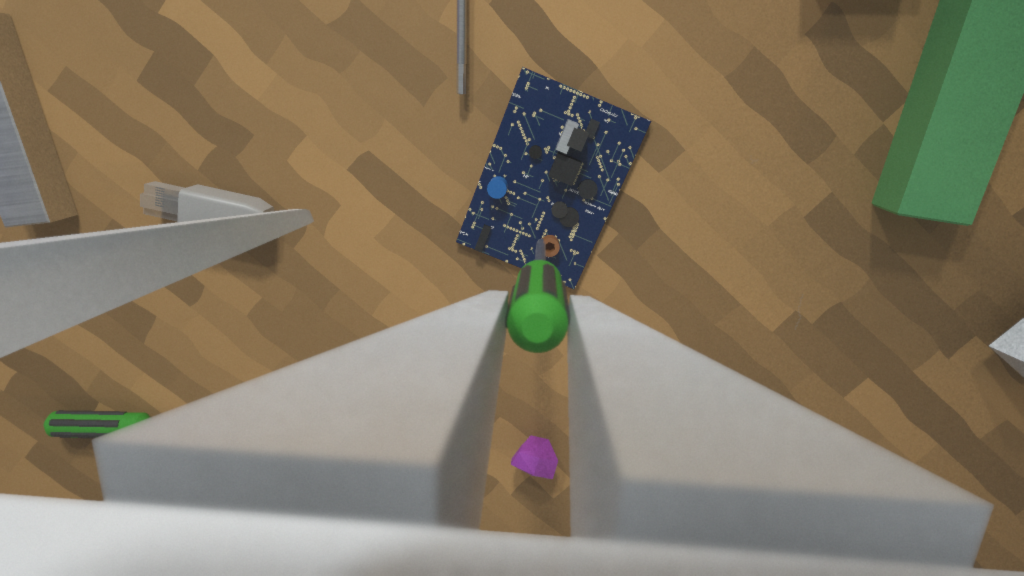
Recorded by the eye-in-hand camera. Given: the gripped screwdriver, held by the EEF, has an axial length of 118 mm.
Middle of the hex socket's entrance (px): (549, 247)
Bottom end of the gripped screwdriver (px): (540, 243)
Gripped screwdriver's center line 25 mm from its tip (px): (540, 252)
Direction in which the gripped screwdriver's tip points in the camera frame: [0.05, -0.20, 0.98]
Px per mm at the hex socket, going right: 2.7
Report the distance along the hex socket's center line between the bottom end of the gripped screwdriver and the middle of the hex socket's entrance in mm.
Unclear from nearly end-on: roughly 1 to 25 mm. A look from the side would settle it.
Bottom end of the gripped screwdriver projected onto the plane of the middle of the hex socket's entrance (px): (541, 240)
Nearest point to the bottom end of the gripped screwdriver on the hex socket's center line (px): (549, 250)
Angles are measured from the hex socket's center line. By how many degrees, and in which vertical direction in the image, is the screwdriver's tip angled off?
7° down
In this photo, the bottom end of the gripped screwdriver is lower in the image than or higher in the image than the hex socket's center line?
Higher
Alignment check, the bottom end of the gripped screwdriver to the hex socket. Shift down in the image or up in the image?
Down
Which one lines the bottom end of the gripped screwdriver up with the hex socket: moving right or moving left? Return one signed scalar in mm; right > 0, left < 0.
3.2
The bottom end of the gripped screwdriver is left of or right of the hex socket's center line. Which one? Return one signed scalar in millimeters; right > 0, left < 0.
-3.2
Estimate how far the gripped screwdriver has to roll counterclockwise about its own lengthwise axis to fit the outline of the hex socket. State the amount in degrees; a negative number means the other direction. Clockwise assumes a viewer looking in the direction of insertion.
-19
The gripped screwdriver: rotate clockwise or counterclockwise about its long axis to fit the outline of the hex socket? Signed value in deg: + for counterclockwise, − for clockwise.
-19
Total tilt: 7 degrees
